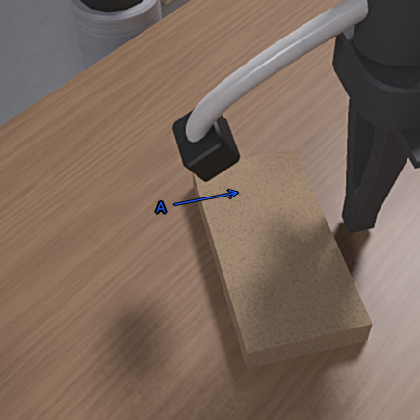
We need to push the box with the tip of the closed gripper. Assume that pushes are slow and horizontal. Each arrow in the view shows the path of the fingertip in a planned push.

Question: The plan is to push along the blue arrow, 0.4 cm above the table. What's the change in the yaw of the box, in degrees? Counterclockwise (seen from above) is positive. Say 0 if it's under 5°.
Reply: -20

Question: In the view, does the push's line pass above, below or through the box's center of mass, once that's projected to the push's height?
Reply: Above it

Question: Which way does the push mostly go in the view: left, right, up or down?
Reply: right

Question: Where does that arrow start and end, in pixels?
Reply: From [174, 204] to [236, 192]
